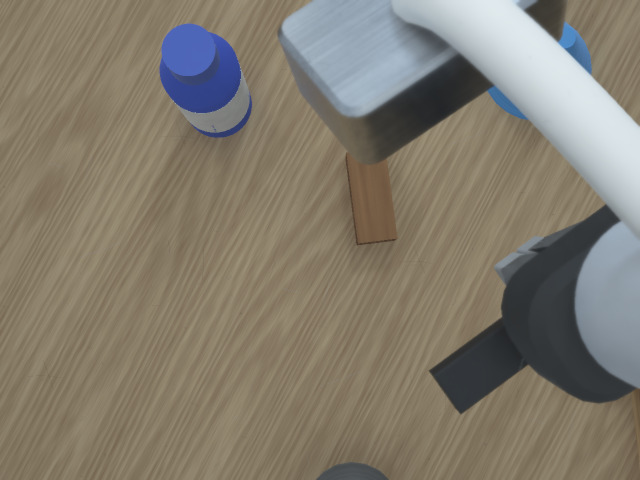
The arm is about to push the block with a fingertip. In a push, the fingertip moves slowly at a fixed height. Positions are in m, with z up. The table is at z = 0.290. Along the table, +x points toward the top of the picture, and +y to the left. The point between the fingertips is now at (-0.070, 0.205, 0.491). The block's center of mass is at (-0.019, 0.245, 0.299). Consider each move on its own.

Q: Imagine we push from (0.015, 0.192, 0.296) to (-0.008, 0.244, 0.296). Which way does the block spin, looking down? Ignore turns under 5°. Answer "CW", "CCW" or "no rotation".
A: CCW

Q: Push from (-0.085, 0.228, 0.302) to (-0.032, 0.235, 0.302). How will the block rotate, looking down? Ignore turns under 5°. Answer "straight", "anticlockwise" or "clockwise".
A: anticlockwise
